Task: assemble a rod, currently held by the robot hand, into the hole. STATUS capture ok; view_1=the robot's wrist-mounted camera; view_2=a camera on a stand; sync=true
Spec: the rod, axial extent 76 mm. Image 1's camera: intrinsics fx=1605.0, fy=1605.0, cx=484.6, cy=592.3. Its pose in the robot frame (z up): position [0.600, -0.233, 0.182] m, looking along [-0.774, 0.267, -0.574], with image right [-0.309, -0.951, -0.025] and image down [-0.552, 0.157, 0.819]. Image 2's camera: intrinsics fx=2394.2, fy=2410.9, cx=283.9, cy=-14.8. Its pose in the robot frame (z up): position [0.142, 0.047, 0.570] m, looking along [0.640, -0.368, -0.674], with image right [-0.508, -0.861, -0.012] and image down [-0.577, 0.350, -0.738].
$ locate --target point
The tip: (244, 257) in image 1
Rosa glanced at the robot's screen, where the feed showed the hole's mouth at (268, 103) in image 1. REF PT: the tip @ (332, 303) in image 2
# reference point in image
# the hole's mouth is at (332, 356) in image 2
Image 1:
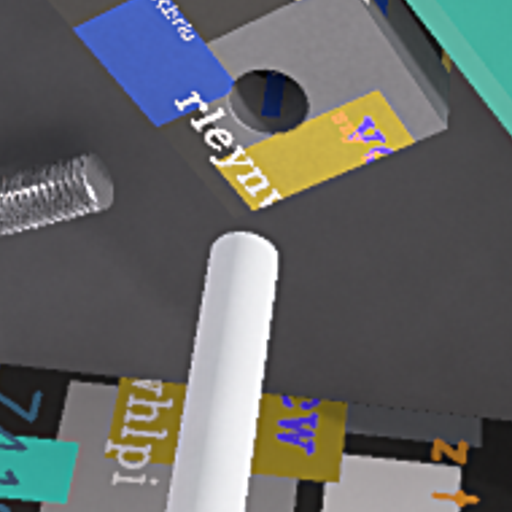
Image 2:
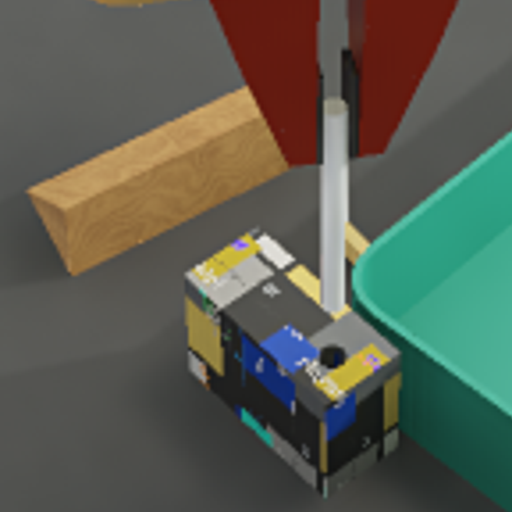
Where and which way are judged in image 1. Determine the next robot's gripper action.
It's lined up and straight, so guide it straight in.
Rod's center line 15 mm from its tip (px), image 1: (226, 371)
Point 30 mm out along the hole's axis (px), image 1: (235, 307)
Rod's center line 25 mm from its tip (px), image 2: (333, 242)
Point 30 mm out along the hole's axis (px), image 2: (332, 285)
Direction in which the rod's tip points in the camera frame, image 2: [0.01, 0.74, 0.68]
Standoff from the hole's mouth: 23 mm
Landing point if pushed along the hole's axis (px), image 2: (332, 357)
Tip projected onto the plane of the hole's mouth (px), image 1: (268, 105)
